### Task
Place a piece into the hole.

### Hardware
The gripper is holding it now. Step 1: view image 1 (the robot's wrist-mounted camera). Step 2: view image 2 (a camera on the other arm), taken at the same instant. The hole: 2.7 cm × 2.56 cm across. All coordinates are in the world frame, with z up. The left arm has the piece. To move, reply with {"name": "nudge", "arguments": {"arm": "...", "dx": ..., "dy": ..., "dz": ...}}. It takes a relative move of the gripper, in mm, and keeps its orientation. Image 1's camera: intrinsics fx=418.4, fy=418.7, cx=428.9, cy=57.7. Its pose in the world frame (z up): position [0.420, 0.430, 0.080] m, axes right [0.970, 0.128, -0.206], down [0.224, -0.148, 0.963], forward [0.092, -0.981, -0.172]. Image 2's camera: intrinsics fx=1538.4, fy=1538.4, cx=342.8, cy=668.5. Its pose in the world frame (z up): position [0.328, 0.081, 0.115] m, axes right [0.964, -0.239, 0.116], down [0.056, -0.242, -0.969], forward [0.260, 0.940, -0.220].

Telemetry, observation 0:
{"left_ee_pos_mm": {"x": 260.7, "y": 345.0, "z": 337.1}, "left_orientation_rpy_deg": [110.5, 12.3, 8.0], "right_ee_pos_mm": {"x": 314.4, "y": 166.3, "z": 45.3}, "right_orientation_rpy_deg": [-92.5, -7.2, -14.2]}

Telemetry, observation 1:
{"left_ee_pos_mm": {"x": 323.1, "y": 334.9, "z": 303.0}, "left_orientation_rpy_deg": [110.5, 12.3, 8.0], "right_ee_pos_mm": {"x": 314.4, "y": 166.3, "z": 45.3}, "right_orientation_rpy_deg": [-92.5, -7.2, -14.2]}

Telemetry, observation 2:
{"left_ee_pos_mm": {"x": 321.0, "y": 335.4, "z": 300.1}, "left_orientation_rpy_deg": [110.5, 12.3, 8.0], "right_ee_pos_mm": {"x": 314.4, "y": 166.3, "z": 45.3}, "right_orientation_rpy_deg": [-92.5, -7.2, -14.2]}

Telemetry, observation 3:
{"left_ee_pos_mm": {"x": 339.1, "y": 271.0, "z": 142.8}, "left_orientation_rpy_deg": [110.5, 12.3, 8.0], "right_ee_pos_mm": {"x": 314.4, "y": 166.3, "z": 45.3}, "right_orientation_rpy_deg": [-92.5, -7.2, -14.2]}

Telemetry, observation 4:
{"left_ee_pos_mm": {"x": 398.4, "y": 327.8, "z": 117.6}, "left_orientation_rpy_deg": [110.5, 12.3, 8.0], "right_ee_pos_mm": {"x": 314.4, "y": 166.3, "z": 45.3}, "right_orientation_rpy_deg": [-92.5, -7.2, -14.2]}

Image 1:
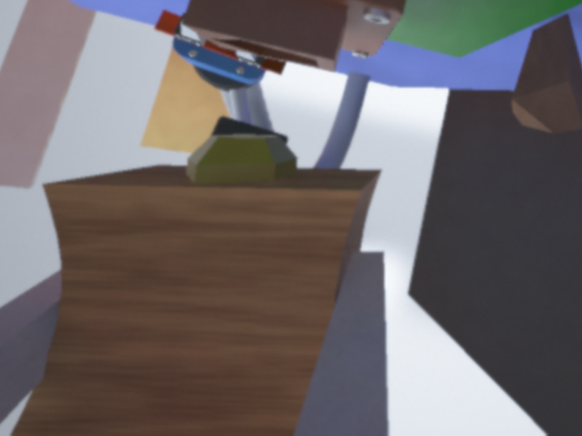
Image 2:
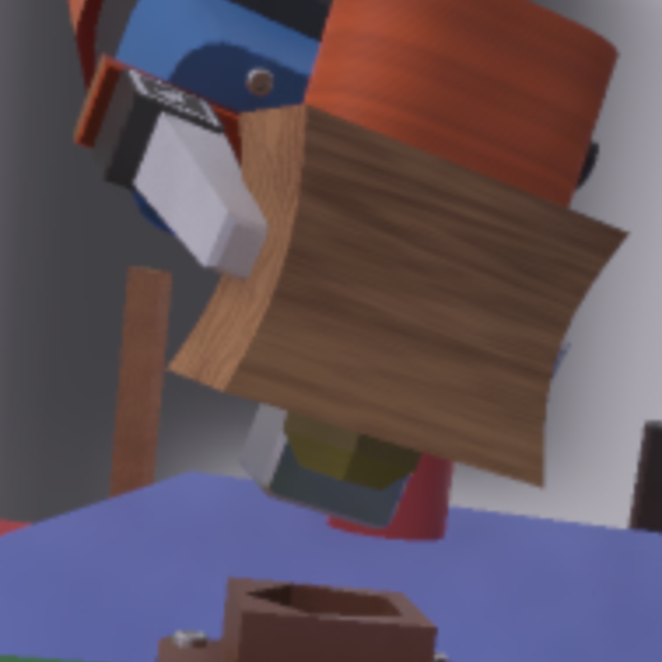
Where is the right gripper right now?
{"x": 314.4, "y": 166.3, "z": 45.3}

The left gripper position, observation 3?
{"x": 339.1, "y": 271.0, "z": 142.8}
